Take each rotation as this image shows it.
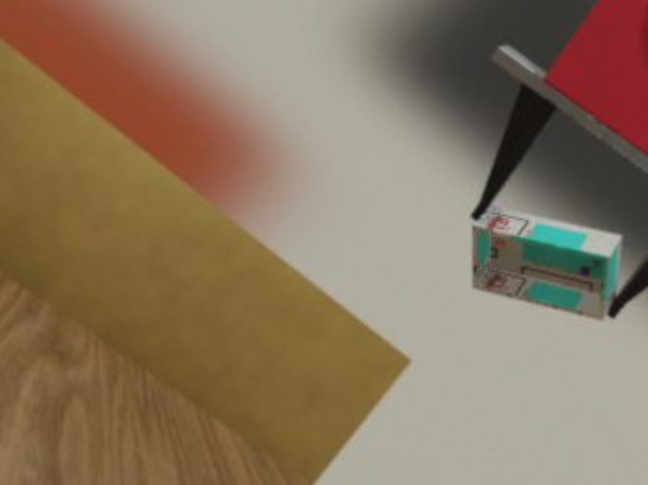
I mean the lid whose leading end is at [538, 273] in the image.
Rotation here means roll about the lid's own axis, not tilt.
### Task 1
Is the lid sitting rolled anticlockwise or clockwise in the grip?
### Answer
Anticlockwise
